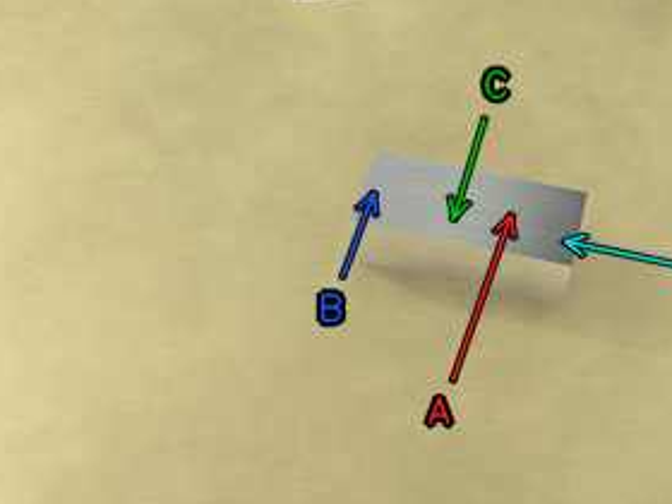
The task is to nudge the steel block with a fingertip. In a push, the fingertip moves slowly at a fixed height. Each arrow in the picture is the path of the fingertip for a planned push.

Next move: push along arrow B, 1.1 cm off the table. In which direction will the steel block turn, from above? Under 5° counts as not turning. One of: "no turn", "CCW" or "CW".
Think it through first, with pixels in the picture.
The push goes from (342, 277) to (373, 193).
In the picture, it goes mostly up.
The center of mass is at (467, 225). Projected to the push's height, it's at (468, 218).
The push's line passes left of the center of mass.
Pushing up, left of the center of mass, turns it clockwise.
Answer: CW
